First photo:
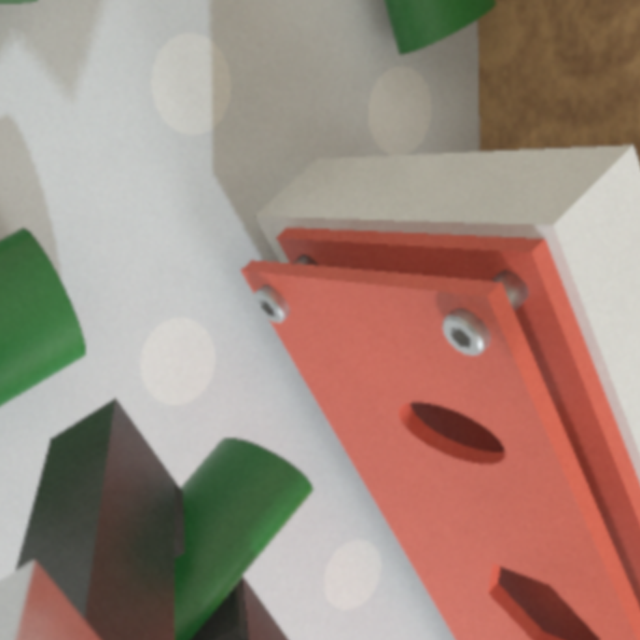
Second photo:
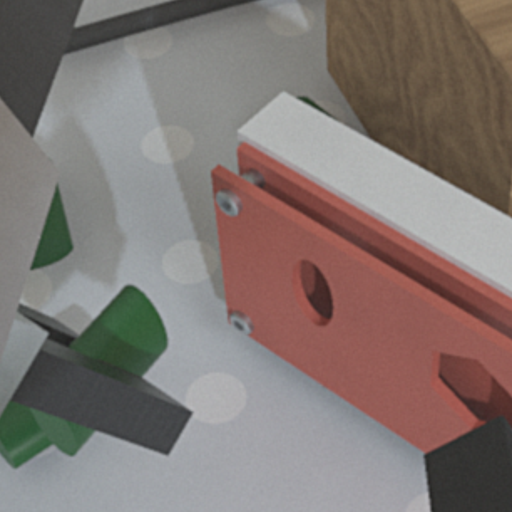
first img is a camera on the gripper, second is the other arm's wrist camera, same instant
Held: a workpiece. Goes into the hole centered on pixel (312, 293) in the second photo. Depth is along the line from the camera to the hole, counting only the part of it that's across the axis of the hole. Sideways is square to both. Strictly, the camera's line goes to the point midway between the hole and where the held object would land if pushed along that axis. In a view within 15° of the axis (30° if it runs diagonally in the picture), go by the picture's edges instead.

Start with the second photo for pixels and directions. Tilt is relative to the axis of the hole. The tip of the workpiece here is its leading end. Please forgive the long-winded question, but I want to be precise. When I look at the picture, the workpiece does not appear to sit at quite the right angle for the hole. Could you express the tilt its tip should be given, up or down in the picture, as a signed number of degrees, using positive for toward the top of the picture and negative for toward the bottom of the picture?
-5.4°
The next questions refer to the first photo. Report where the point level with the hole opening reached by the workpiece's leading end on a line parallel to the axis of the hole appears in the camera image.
x=410, y=321
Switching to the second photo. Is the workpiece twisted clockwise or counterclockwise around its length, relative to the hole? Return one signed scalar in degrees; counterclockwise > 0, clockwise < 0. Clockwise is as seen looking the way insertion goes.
8.5
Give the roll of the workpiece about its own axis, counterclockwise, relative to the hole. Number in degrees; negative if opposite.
8.5
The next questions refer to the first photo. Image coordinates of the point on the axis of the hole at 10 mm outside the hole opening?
x=405, y=478
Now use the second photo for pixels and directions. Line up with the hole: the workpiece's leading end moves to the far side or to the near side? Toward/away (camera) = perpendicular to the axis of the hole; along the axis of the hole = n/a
near side
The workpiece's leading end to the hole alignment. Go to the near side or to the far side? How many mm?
near side, 7 mm
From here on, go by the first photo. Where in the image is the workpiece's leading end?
x=264, y=466
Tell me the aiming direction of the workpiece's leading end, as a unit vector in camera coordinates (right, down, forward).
[0.64, -0.76, 0.14]
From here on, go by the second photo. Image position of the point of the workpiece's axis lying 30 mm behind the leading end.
x=54, y=421
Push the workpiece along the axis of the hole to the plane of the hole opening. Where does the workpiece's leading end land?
x=236, y=235
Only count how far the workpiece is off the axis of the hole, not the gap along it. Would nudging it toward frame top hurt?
Yes
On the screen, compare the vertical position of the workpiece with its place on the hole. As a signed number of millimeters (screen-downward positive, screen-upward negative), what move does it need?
+21 mm
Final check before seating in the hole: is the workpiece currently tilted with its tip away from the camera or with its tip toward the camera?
It is tilted with its tip 2.9° away from the camera.
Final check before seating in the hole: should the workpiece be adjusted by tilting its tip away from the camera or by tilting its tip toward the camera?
It should be adjusted by tilting its tip 2.9° toward the camera.
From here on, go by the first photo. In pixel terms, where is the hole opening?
x=449, y=433
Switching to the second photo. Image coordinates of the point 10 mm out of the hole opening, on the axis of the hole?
x=283, y=322
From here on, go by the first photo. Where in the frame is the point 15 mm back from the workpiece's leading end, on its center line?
x=191, y=552
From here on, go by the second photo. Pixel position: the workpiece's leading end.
x=145, y=319
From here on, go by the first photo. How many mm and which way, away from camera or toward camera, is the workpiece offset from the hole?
16 mm toward the camera.
